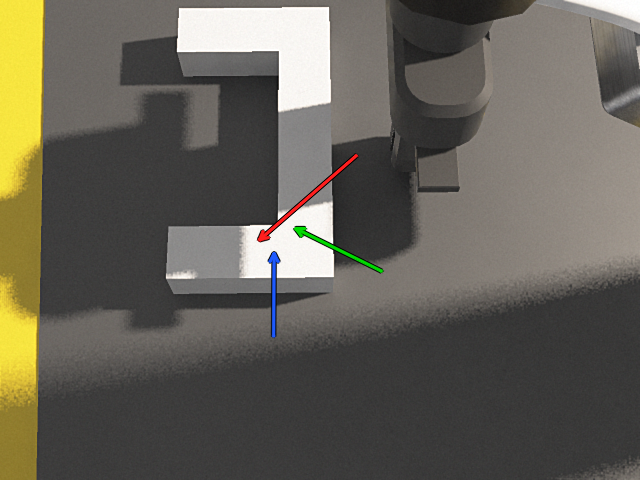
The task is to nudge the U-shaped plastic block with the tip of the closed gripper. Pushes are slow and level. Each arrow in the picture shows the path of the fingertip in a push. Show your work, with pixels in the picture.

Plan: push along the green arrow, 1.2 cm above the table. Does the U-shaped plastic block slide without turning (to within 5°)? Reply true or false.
Center of mass: (273, 146)
Path: (381, 271) to (295, 228)
Looking along the push, its line passes 3.6 cm left of the center of mass.
Pushing on the left turns it clockwise.
Answer: false
